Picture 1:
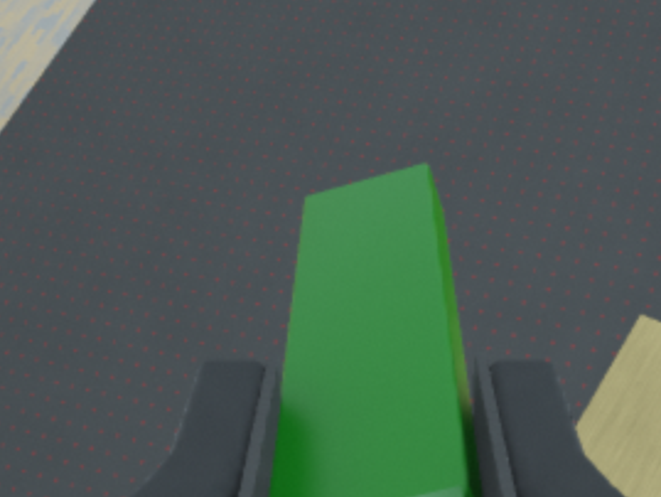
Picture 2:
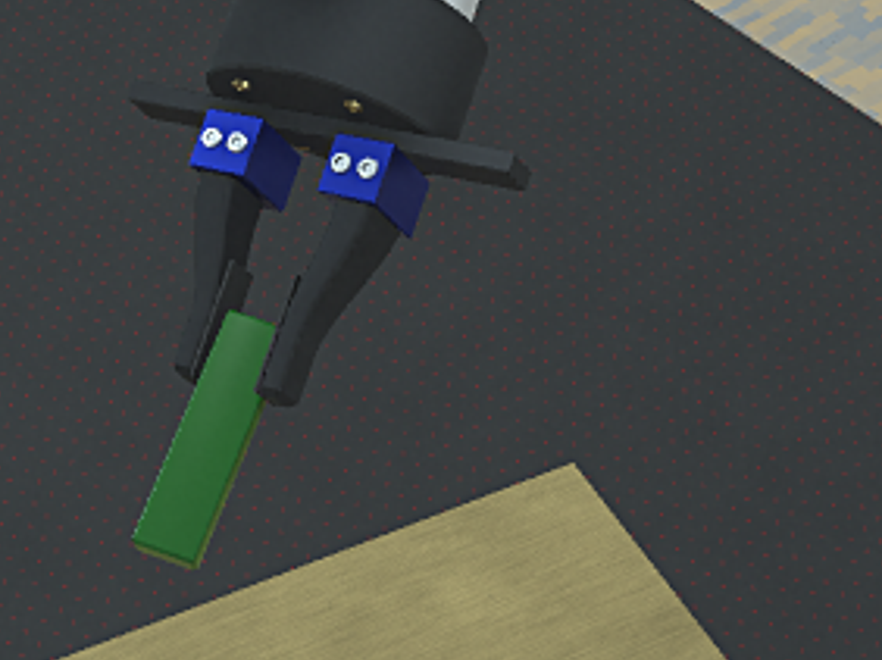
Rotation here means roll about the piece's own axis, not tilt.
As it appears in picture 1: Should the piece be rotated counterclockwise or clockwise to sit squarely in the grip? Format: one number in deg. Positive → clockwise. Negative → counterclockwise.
17
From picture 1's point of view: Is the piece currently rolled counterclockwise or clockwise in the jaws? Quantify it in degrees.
counterclockwise, 17 degrees
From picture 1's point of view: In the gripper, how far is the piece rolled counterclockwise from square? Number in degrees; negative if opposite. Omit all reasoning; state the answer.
17
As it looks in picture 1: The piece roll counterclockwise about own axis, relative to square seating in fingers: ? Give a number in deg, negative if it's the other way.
17
